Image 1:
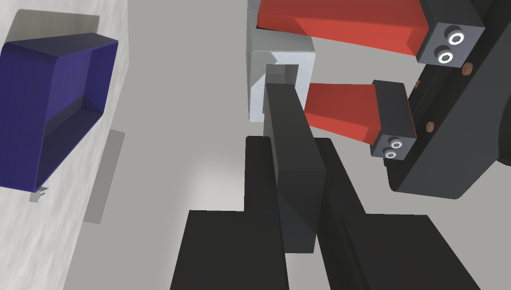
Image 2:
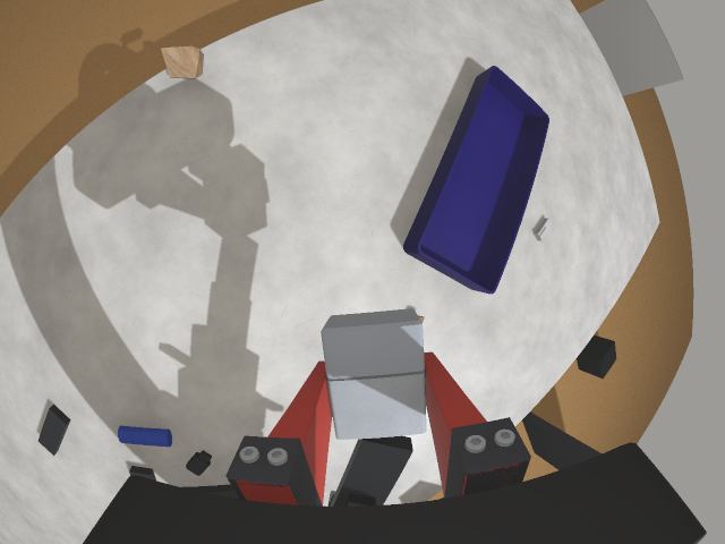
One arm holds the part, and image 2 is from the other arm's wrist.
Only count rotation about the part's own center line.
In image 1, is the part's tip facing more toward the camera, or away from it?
Away
